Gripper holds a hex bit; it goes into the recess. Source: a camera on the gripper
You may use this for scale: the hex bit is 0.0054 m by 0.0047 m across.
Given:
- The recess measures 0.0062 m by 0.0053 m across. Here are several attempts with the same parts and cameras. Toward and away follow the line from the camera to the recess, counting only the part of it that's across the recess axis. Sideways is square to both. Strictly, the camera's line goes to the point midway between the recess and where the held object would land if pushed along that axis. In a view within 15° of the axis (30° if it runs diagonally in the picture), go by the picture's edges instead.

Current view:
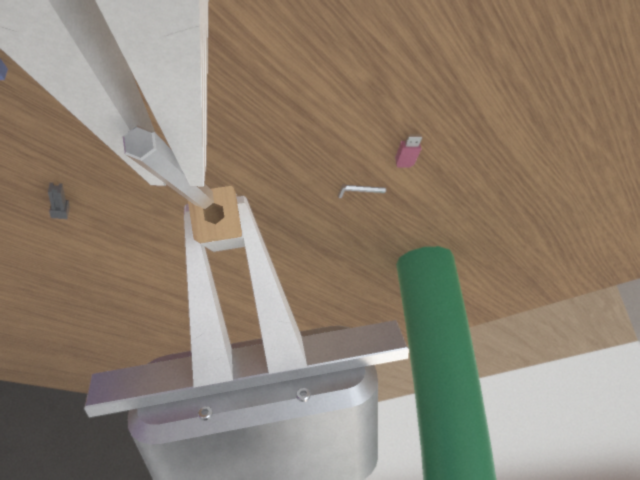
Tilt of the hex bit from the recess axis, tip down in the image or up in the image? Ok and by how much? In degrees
0°
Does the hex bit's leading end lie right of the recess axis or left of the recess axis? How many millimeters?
Left, 0.8 mm
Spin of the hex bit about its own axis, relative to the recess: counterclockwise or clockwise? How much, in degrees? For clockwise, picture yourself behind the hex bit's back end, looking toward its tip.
Clockwise, 1°
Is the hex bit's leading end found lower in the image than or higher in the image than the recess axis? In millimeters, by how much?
Higher, 1.6 mm
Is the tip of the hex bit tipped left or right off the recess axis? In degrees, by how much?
Right, 3°
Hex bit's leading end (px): (203,198)
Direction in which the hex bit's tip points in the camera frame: [-0.03, 0.08, 1.00]

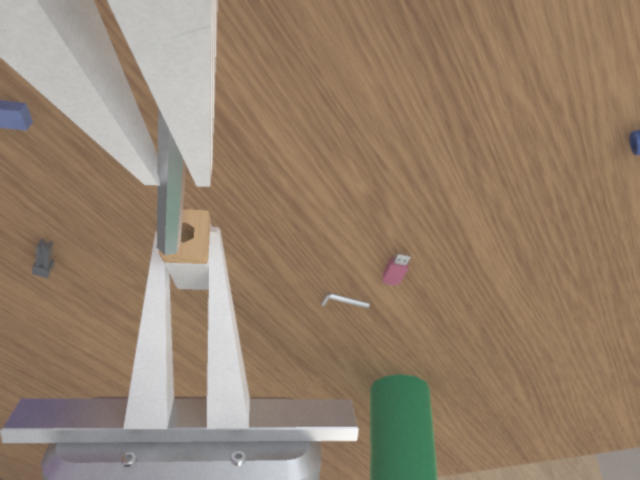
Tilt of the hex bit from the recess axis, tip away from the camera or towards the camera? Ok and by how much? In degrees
Towards, 12°
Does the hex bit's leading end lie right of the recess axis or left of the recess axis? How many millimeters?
Left, 4.8 mm
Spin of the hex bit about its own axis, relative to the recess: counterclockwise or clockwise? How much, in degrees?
Clockwise, 13°
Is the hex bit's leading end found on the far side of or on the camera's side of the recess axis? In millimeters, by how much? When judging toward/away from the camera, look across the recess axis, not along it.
Camera's side, 8.9 mm
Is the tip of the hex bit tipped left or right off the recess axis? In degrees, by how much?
Left, 13°
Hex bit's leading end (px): (168,246)
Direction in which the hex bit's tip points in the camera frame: [-0.25, 0.56, 0.79]

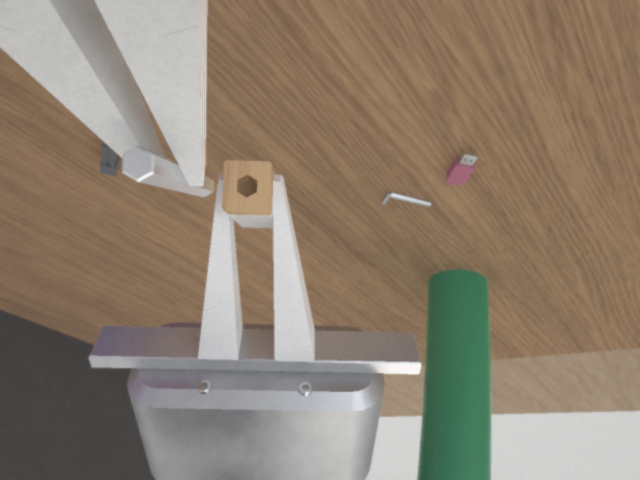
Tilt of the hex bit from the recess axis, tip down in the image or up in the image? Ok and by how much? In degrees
Up, 7°
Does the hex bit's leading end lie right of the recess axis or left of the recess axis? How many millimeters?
Left, 9.2 mm
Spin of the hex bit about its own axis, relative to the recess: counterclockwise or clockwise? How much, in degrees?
0°
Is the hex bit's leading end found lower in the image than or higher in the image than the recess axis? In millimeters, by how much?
Lower, 2.0 mm
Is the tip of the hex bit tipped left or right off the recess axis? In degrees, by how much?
0°
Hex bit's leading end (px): (204,186)
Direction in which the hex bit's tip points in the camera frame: [-0.02, -0.04, 1.00]

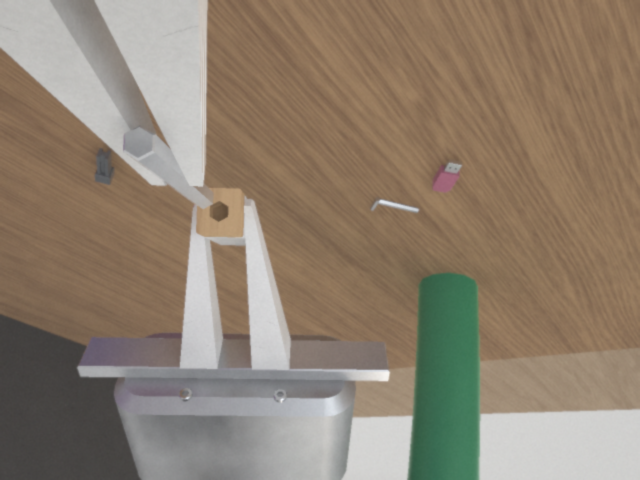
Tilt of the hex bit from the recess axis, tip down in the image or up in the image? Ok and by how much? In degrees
0°
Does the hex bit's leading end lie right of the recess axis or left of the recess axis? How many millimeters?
0.0 mm
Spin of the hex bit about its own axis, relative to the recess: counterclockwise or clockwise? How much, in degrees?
0°
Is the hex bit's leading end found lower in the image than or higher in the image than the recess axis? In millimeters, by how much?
0.0 mm
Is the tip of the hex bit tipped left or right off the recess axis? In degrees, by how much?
0°
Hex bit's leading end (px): (203,198)
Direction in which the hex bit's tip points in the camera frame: [-0.03, 0.08, 1.00]

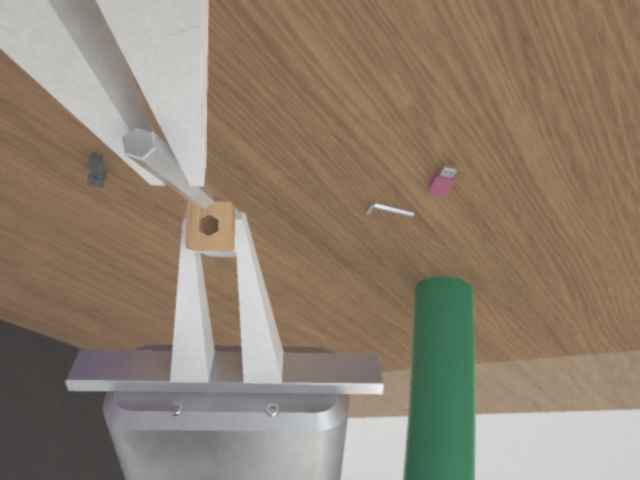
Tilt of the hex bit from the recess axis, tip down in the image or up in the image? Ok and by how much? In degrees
0°
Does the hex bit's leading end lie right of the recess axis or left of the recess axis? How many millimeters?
Right, 2.1 mm
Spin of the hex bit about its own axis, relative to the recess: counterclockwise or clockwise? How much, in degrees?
Counterclockwise, 12°
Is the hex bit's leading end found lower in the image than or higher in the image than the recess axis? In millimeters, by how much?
Higher, 4.4 mm
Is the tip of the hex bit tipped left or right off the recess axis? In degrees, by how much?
0°
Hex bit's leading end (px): (203,198)
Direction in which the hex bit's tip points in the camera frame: [-0.03, 0.08, 1.00]

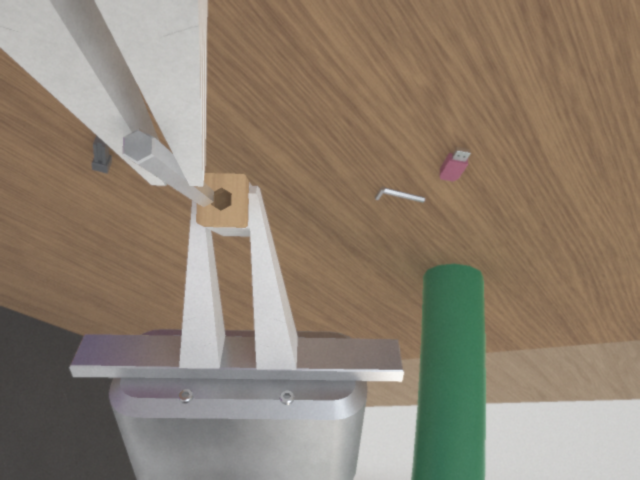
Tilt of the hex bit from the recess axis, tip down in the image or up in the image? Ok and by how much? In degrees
0°
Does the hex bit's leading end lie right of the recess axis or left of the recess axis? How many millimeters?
Left, 2.7 mm
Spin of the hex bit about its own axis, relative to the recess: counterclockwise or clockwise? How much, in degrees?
0°
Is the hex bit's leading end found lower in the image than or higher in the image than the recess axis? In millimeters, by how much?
Lower, 0.6 mm
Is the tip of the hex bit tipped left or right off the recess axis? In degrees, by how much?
0°
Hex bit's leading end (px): (204,196)
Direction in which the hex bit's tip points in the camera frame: [-0.03, 0.06, 1.00]

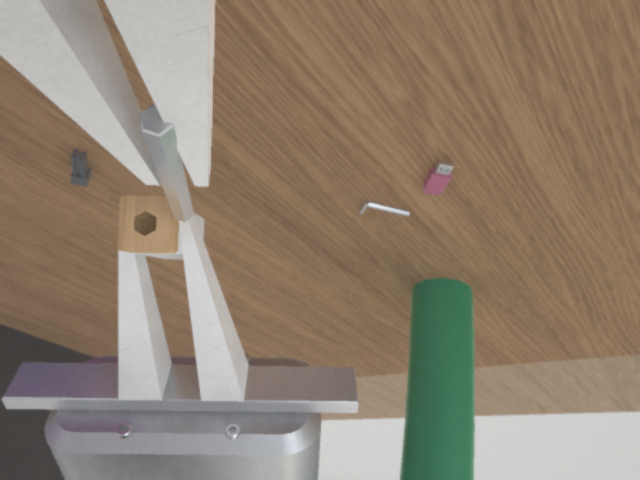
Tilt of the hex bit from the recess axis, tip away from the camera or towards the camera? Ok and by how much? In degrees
Away, 4°
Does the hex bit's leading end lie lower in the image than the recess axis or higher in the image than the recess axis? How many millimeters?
Higher, 6.4 mm
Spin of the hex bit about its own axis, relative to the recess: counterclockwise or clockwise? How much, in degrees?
Counterclockwise, 15°
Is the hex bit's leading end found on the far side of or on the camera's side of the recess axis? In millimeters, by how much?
Camera's side, 7.1 mm
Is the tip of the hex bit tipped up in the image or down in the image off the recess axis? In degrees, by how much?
Down, 11°
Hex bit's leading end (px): (183,212)
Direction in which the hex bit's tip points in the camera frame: [-0.17, 0.22, 0.96]

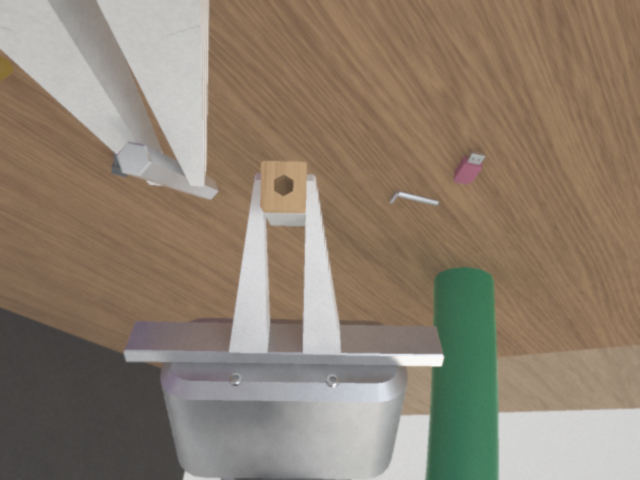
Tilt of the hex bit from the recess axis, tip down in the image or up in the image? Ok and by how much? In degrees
Up, 5°
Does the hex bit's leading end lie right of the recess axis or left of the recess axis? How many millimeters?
Left, 17.7 mm
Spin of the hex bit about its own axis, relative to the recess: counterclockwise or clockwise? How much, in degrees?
Counterclockwise, 20°
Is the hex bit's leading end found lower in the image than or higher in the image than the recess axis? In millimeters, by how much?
Lower, 4.1 mm
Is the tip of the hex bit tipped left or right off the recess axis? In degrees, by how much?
Right, 2°
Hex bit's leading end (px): (207,189)
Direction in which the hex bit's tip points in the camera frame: [0.00, -0.01, 1.00]
